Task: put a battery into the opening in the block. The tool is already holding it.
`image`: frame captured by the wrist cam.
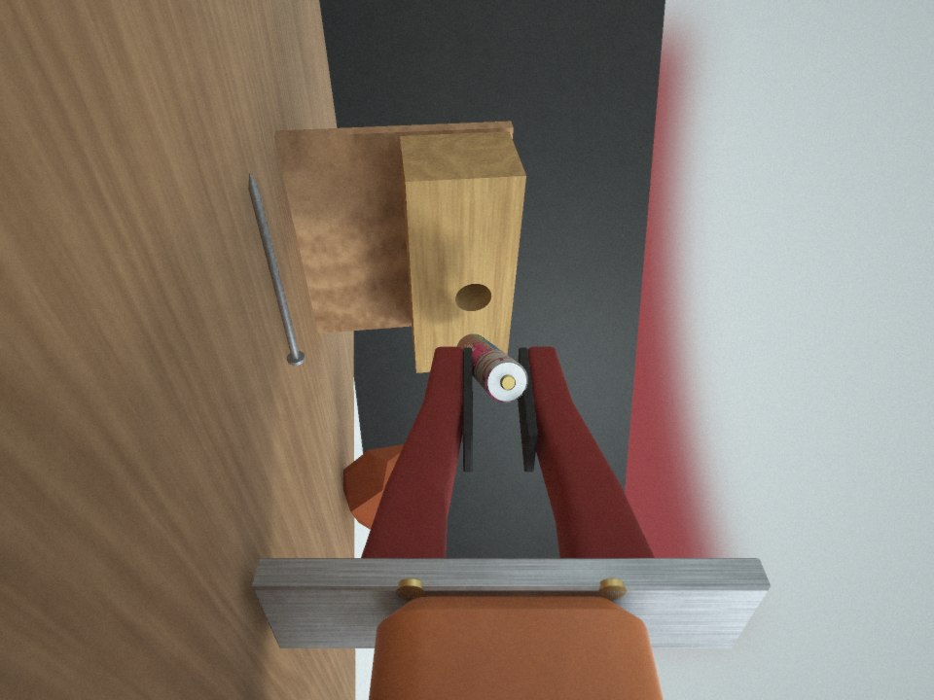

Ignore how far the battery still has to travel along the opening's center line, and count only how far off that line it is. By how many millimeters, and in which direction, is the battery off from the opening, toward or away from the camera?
9.8 mm away from the camera
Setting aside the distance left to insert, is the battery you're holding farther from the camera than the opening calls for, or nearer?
Farther
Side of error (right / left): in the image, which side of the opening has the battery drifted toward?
Left
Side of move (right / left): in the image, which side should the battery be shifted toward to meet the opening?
Right
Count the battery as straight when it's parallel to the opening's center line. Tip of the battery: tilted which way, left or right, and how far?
9° to the left
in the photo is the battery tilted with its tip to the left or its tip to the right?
left
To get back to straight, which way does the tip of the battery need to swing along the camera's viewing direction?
Toward the camera
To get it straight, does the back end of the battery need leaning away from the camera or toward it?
Away from the camera
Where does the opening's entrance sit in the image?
[473, 297]
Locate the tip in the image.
[472, 350]
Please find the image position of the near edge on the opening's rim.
[470, 284]
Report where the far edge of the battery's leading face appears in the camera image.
[477, 365]
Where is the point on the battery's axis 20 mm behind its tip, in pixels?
[486, 362]
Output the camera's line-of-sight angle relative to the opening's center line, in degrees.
42
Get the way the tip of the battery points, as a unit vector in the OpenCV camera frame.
[-0.18, -0.17, 0.97]
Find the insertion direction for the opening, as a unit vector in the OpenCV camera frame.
[-0.13, -0.72, 0.68]
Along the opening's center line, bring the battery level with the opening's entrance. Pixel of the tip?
[467, 322]
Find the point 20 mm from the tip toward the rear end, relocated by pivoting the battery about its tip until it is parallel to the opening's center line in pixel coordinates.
[482, 400]
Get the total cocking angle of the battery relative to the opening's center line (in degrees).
36
